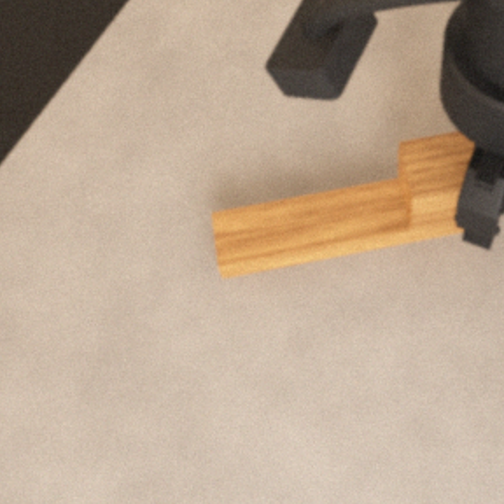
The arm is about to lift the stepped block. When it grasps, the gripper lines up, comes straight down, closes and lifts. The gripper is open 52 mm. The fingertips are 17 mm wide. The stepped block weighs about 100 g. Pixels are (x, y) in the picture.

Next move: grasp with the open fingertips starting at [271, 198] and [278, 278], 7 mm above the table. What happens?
It's held firmly, and lifts cleanly.
